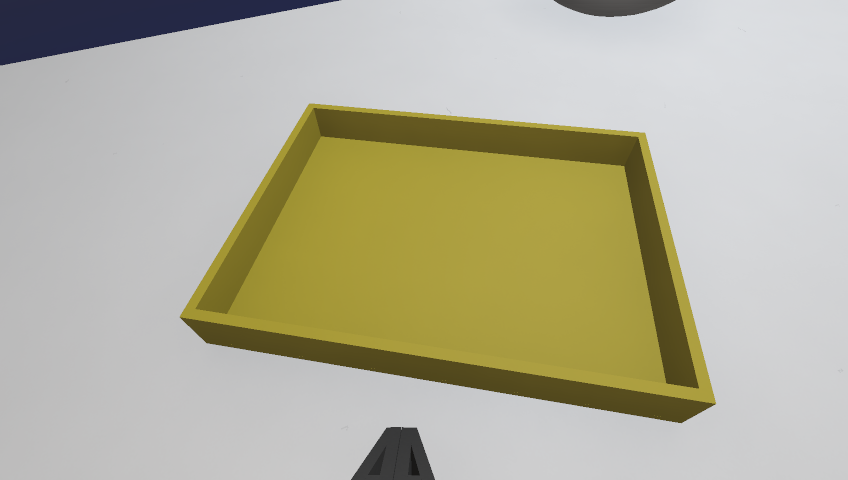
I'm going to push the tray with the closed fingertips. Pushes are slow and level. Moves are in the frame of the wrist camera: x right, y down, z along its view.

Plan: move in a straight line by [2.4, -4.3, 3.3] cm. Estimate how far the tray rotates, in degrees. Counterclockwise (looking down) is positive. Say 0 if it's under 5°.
9

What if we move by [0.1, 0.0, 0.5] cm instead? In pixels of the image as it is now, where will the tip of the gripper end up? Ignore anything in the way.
[404, 432]
